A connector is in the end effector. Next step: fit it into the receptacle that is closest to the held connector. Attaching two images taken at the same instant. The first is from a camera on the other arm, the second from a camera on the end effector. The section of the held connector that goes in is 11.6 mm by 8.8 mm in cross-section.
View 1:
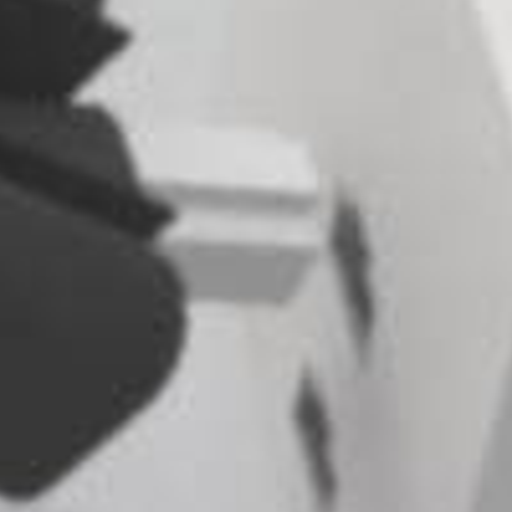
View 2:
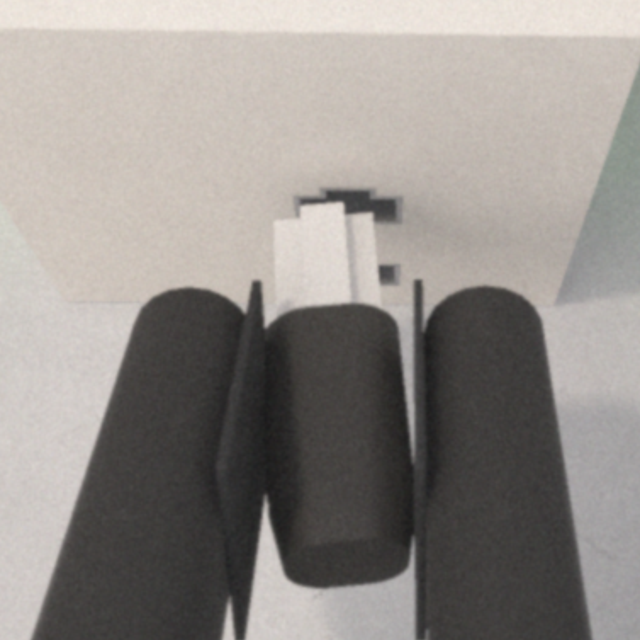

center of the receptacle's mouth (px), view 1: [351, 276]
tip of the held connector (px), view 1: [285, 218]
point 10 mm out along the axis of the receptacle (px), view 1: [221, 287]
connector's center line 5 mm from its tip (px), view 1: [226, 214]
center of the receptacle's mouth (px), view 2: [348, 209]
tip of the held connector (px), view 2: [324, 233]
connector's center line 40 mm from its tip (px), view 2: [344, 535]
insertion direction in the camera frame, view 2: [0.00, -0.92, 0.39]
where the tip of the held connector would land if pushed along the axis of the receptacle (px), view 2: [326, 195]
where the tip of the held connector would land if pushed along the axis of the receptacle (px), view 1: [352, 213]

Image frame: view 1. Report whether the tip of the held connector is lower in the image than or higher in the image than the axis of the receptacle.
higher

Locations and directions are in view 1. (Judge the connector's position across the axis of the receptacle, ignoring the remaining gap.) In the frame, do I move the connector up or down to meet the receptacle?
down

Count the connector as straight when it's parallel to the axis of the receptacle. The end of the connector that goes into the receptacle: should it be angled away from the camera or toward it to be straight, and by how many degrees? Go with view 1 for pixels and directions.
Toward the camera, 17°

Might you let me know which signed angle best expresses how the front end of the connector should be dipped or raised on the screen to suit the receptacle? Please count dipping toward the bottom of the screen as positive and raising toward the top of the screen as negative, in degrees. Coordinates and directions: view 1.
-7°

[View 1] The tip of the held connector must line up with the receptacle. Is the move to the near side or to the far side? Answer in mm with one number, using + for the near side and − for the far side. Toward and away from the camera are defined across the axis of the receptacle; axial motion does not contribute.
-1.6

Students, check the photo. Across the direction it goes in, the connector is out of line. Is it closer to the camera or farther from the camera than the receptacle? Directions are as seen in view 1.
Closer

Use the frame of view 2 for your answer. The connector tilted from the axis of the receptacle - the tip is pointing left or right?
left

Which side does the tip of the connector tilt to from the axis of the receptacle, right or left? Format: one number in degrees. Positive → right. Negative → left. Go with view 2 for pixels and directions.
-4

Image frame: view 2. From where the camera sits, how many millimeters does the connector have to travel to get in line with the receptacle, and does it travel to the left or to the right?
2.8 mm, to the right
